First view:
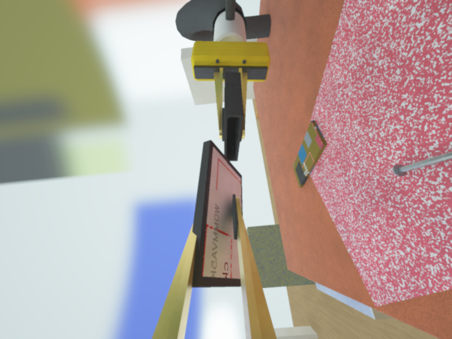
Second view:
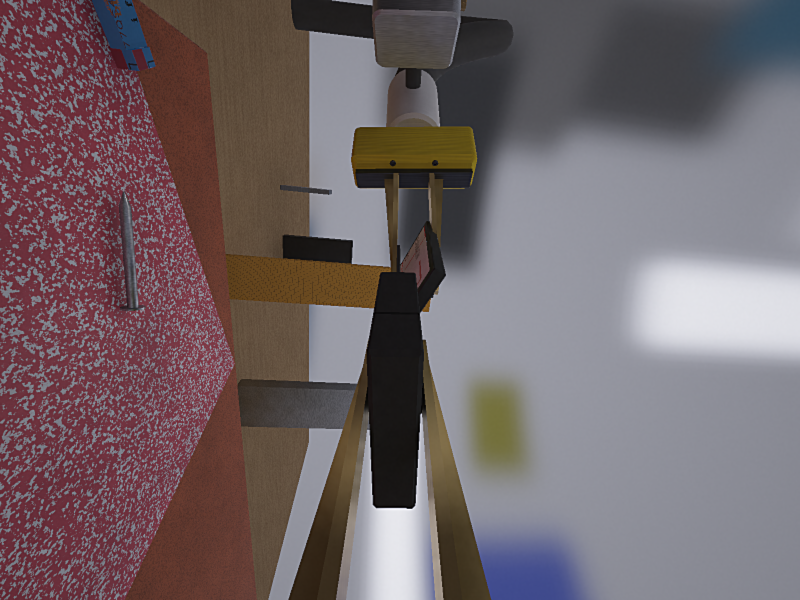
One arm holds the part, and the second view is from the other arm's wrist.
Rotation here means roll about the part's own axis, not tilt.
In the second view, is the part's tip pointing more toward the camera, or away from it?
toward
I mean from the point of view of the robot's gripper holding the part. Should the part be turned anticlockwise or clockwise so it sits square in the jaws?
clockwise
